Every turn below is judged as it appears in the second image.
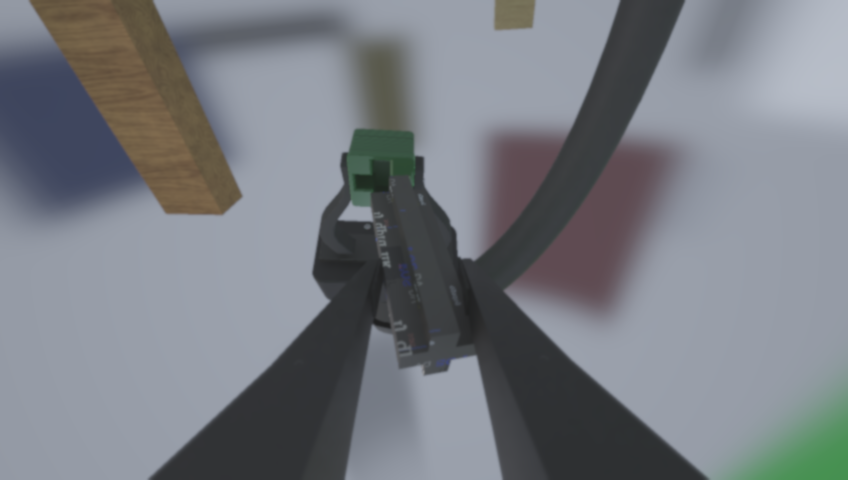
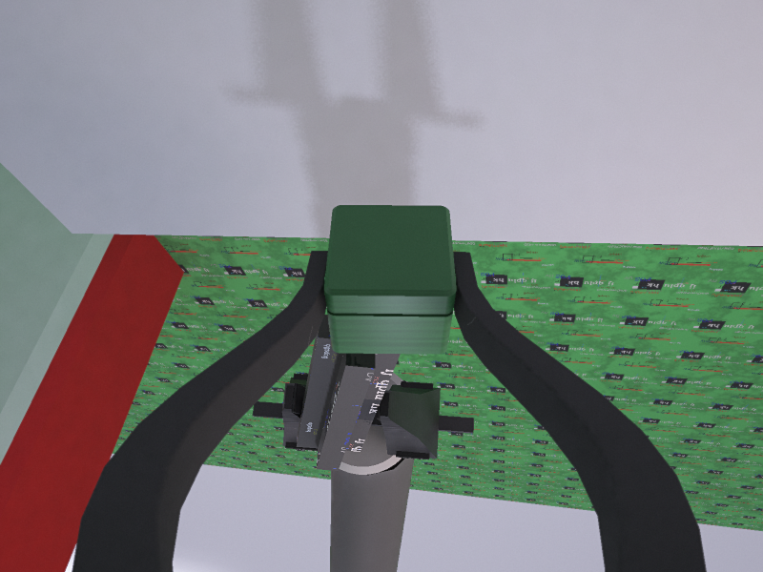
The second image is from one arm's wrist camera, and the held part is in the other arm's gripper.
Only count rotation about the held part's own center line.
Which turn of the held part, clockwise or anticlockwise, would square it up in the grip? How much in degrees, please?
5 degrees clockwise

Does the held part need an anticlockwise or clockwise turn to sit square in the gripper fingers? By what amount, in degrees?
5 degrees clockwise
